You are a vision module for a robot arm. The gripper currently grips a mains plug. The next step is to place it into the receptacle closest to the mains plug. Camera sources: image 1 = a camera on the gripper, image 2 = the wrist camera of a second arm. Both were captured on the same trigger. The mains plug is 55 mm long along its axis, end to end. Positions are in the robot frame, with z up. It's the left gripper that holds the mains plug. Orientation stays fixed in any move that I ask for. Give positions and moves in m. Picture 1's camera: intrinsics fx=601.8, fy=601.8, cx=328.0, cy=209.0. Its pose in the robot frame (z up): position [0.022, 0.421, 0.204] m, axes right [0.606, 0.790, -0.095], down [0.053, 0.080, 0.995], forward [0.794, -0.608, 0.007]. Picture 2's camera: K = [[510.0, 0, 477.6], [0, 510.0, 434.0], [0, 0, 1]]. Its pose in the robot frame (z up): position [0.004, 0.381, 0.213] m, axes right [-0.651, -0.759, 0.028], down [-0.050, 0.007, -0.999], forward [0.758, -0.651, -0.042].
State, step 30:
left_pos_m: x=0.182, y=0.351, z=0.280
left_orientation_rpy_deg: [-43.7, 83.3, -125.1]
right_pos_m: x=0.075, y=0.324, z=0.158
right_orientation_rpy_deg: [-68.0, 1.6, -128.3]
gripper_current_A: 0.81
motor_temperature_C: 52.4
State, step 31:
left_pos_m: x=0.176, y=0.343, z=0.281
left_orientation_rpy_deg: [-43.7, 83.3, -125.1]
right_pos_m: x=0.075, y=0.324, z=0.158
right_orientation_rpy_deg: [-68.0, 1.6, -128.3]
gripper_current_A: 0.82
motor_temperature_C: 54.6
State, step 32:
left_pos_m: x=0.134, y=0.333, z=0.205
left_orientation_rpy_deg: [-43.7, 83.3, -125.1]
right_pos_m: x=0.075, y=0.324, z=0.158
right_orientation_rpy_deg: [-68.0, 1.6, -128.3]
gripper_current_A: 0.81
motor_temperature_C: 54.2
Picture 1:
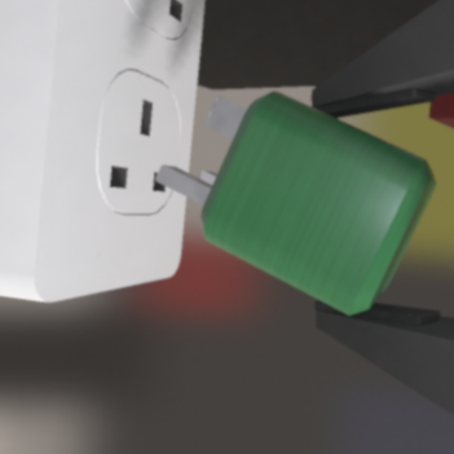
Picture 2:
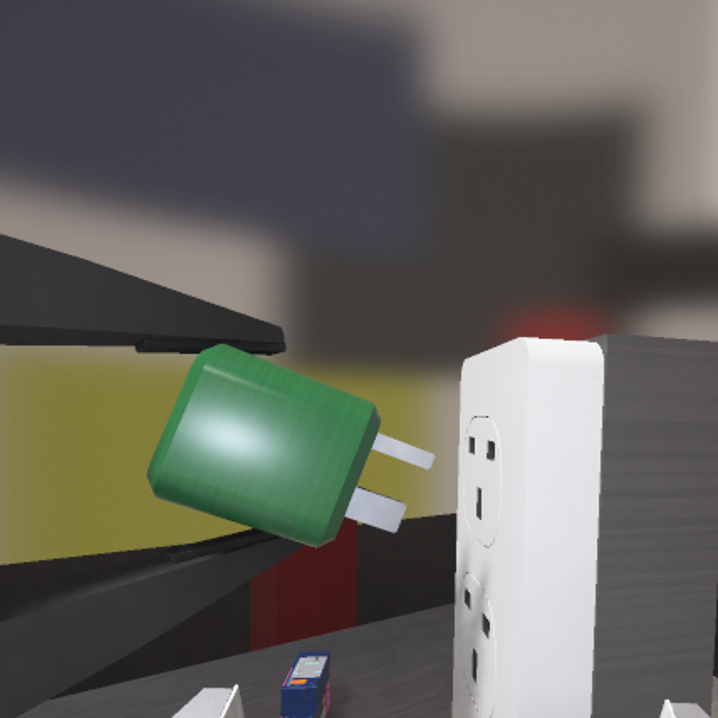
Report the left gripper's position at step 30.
x=0.182, y=0.351, z=0.280
